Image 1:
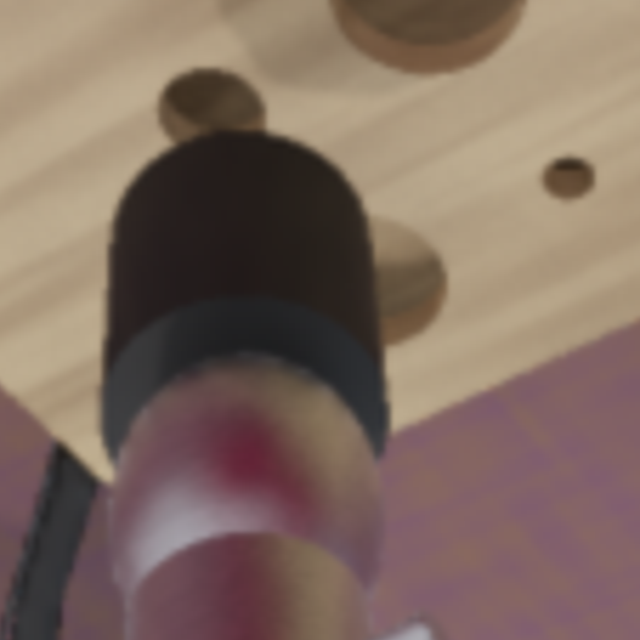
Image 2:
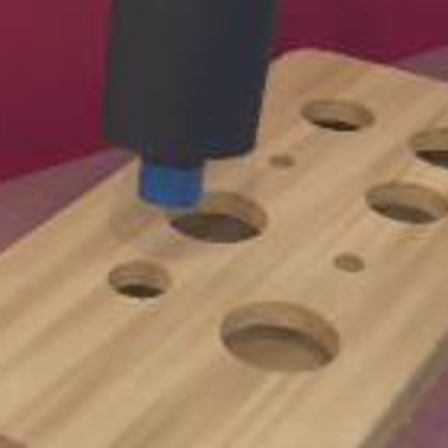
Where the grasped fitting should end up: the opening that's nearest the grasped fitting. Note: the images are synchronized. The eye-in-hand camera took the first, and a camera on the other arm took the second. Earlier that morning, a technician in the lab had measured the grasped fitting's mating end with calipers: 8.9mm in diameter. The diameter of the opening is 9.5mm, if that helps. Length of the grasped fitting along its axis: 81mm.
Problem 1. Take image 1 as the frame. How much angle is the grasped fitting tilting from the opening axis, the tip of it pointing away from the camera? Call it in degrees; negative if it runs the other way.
11

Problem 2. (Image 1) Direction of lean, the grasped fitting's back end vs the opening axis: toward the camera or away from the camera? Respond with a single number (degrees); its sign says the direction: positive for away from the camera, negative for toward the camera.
-11

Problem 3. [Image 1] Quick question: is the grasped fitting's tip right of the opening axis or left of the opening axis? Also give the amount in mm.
right, 3.4 mm

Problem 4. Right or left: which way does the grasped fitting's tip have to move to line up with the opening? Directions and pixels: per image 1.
left

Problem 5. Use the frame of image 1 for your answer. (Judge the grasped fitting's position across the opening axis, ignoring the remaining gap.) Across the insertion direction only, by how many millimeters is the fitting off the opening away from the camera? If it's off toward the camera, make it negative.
-1.6 mm

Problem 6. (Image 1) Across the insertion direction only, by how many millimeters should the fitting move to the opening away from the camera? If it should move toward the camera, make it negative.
+1.6 mm

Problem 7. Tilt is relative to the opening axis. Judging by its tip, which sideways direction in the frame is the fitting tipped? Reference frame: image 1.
Left

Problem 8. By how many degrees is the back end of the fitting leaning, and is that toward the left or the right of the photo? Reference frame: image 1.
5°, toward the right.

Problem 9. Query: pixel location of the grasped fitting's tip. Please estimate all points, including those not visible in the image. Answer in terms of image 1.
(239, 197)

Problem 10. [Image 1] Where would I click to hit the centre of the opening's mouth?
(211, 114)

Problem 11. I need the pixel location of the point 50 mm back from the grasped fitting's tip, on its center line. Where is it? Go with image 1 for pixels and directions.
(248, 581)

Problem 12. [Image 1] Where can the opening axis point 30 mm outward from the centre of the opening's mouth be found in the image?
(172, 356)

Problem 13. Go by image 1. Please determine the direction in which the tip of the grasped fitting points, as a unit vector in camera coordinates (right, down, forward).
[-0.04, -0.69, 0.72]

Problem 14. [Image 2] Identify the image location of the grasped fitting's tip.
(168, 197)

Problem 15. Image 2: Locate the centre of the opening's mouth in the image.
(140, 279)

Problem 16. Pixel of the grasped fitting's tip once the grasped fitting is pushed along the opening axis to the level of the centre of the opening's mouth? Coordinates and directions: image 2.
(160, 271)

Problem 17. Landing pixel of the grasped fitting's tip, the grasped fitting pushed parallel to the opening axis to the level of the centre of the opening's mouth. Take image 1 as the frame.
(253, 106)

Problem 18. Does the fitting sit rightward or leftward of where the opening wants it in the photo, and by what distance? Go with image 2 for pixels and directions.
Rightward, 2.8 mm

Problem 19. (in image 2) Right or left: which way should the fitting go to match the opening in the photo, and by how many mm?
Left, 2.8 mm
